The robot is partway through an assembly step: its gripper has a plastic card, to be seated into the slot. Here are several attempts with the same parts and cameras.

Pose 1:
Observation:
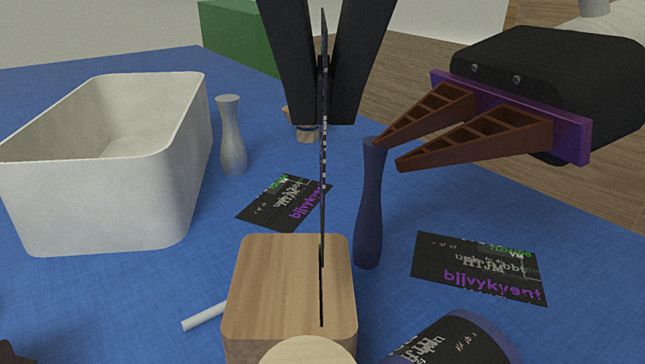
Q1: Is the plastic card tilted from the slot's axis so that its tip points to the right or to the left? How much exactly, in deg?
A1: 0 degrees

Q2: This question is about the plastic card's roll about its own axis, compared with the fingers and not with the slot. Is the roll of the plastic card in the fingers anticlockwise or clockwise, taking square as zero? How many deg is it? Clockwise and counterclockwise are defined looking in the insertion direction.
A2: 0 degrees

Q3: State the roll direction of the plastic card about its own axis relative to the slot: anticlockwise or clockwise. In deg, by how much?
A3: 0 degrees
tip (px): (321, 225)
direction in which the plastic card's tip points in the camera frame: [0.00, 0.87, 0.49]
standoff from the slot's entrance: 32.9 mm

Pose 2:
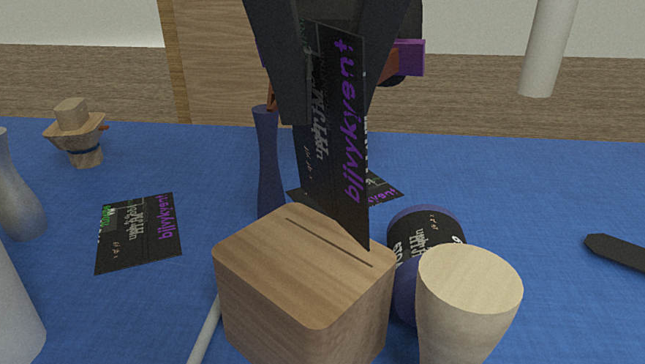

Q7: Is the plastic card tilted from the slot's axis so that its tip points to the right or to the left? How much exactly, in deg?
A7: right, 6 degrees

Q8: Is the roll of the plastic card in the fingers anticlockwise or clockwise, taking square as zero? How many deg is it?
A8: anticlockwise, 32 degrees

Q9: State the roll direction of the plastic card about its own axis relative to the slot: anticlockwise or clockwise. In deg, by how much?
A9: clockwise, 16 degrees
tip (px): (331, 216)
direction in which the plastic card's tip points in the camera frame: [0.10, 0.80, 0.59]
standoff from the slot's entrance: 15.8 mm

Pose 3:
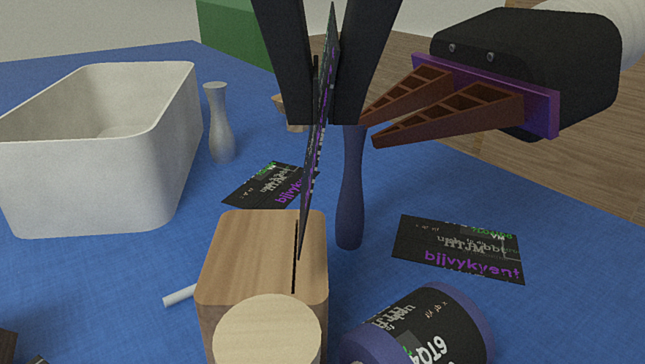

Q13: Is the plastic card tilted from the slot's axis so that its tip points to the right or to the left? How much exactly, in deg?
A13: left, 8 degrees

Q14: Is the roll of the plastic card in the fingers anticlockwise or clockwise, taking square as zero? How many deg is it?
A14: clockwise, 1 degree

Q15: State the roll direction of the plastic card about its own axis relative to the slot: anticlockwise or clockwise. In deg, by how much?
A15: 0 degrees
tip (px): (300, 215)
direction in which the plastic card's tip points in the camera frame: [-0.15, 0.79, 0.60]
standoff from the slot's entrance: 24.1 mm

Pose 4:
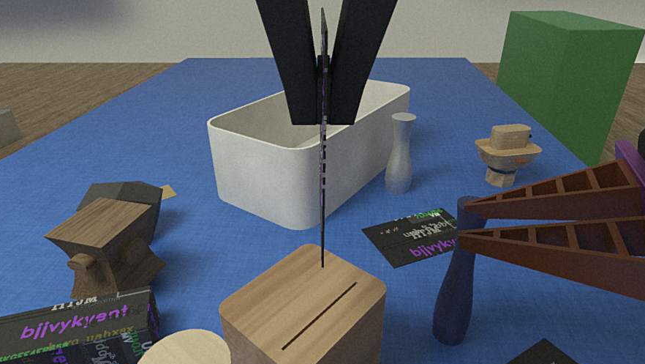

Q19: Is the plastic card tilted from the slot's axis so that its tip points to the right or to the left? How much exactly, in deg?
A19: left, 1 degree

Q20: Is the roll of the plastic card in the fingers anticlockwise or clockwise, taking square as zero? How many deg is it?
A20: 0 degrees

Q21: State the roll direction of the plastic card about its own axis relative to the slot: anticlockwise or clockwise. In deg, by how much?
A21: anticlockwise, 42 degrees
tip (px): (321, 225)
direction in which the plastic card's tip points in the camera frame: [0.00, 0.87, 0.49]
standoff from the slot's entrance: 46.0 mm

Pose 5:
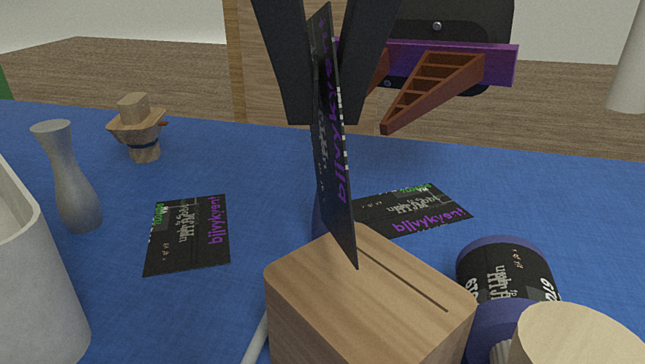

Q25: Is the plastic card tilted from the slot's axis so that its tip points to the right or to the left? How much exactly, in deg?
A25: right, 10 degrees

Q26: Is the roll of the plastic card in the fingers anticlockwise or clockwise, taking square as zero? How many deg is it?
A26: anticlockwise, 12 degrees

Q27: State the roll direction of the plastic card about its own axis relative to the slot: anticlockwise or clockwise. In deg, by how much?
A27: clockwise, 27 degrees
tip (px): (337, 241)
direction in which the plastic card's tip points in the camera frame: [0.12, 0.96, 0.24]
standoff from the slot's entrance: 14.0 mm

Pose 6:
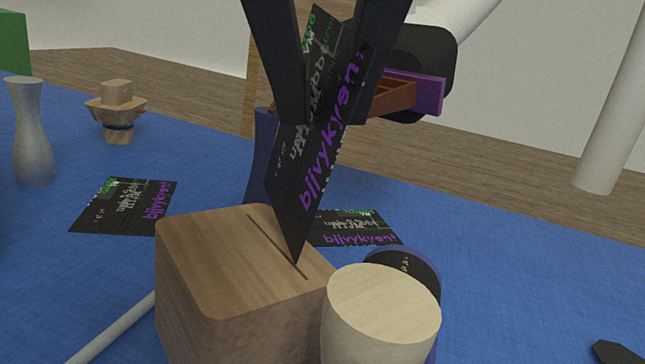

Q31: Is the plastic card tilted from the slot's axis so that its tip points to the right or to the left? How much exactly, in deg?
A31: left, 7 degrees

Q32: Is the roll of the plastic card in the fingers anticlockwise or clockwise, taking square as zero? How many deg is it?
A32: anticlockwise, 20 degrees

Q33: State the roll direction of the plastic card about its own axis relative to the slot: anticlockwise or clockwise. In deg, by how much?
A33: clockwise, 13 degrees
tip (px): (277, 219)
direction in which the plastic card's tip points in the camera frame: [-0.29, 0.82, 0.50]
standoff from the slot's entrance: 11.0 mm

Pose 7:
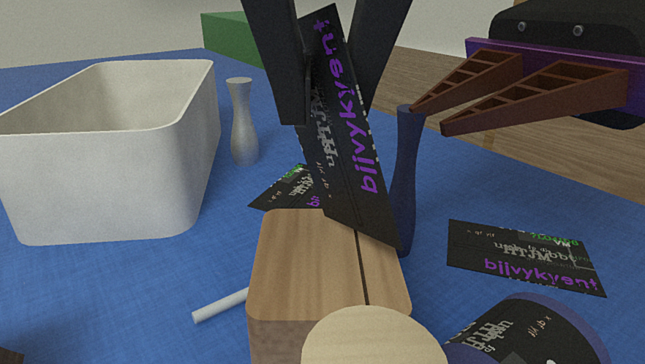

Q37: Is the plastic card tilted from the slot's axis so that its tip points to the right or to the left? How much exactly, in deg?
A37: right, 19 degrees

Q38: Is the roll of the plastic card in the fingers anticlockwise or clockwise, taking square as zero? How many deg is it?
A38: anticlockwise, 31 degrees

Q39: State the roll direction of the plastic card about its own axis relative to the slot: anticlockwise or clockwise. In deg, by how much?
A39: anticlockwise, 32 degrees
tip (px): (358, 231)
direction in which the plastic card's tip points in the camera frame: [0.31, 0.89, 0.33]
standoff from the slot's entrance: 7.4 mm

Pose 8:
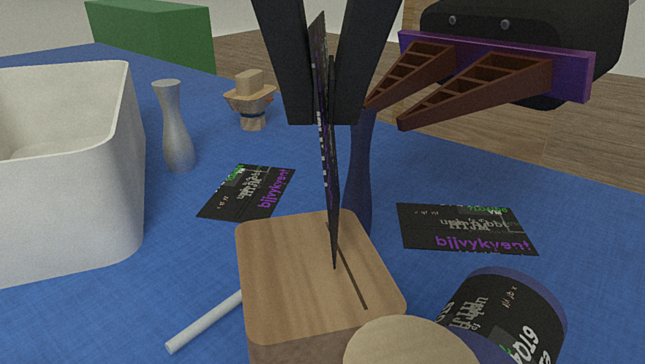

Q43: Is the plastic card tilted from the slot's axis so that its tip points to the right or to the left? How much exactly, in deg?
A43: right, 6 degrees

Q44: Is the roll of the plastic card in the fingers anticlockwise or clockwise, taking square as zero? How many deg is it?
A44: clockwise, 5 degrees

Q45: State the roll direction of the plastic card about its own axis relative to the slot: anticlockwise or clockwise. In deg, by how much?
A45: clockwise, 19 degrees
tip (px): (337, 228)
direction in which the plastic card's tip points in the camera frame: [0.11, 0.89, 0.45]
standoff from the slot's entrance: 7.1 mm
